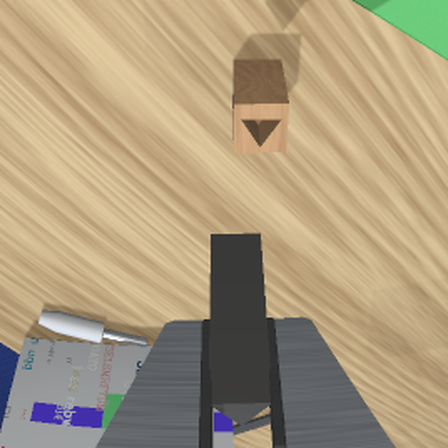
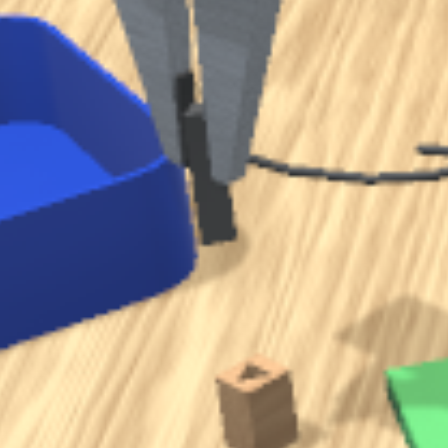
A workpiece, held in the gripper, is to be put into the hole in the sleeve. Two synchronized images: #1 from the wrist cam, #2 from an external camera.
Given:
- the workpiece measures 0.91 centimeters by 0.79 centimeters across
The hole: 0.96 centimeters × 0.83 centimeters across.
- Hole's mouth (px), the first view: (261, 129)
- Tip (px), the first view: (235, 241)
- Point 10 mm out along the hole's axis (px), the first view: (263, 155)
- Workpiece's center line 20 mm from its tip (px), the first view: (238, 329)
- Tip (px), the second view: (217, 239)
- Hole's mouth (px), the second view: (252, 373)
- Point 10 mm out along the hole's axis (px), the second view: (247, 338)
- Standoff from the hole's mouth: 36.0 mm
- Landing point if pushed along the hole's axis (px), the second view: (235, 364)
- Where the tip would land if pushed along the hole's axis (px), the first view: (232, 129)
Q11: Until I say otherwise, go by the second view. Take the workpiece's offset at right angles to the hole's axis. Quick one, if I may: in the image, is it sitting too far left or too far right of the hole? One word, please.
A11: left
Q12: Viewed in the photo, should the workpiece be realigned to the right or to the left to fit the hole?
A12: Right
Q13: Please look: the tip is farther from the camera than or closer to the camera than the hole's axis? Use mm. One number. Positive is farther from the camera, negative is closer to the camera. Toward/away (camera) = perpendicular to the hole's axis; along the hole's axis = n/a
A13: 5.3
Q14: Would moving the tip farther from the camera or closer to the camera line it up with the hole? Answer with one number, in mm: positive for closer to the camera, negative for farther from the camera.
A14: 5.3
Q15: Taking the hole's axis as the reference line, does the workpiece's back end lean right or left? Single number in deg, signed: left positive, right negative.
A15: 0
